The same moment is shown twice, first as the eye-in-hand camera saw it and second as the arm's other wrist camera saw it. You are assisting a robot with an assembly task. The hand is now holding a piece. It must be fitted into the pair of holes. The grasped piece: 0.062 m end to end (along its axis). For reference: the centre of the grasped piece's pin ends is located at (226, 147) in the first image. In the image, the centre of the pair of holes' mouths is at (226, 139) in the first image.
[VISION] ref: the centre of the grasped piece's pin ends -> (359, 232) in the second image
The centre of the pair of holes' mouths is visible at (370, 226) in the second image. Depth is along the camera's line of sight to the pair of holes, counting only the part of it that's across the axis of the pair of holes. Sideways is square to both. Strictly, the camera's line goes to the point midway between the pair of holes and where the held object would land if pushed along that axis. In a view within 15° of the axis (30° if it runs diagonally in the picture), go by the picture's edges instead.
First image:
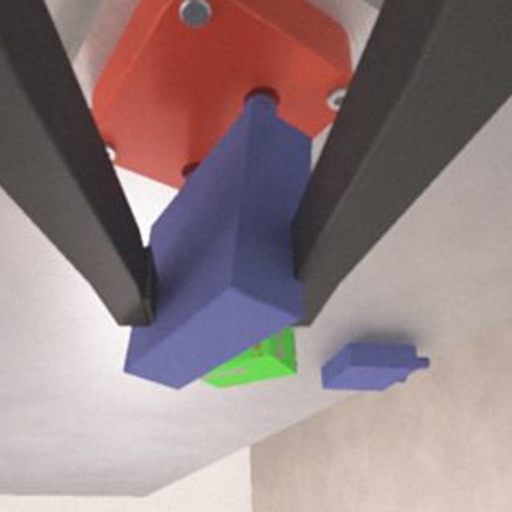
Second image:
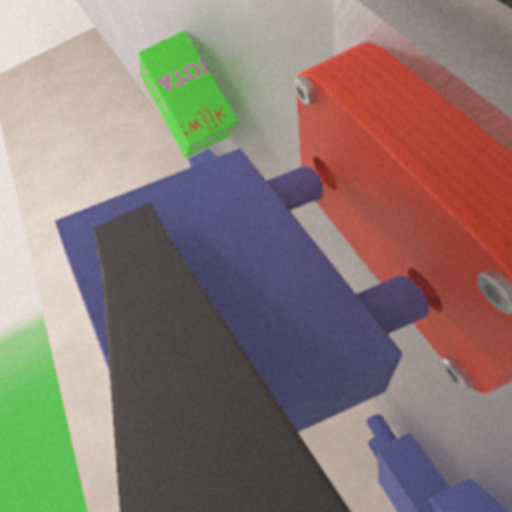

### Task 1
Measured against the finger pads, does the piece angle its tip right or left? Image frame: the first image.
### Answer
right

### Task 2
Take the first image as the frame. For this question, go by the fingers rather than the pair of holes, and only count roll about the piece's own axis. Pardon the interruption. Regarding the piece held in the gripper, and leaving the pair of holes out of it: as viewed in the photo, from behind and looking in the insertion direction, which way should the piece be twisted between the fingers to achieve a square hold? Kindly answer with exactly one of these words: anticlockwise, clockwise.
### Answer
anticlockwise

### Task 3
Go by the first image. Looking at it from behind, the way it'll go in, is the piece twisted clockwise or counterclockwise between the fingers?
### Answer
clockwise

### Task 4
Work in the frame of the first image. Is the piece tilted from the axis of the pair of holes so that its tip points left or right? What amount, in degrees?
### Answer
7° right

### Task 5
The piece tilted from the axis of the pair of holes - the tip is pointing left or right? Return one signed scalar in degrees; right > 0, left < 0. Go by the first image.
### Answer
+7

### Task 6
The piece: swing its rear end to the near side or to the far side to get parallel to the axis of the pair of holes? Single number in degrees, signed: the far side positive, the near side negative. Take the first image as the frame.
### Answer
+6

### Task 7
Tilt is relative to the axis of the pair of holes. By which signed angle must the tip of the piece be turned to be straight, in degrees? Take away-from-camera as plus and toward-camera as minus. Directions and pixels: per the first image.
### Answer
-6°

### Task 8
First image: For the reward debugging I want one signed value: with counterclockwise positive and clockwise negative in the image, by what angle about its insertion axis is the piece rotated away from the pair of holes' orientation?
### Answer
2°

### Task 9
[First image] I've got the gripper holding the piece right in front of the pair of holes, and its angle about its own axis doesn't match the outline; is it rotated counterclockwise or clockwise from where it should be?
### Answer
It's rotated 2° counterclockwise from where it should be.
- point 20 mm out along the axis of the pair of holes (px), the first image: (228, 201)
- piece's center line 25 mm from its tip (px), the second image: (258, 275)
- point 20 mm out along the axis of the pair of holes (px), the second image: (289, 266)
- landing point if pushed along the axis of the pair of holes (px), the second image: (370, 226)
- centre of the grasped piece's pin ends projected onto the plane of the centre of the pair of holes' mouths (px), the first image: (226, 139)
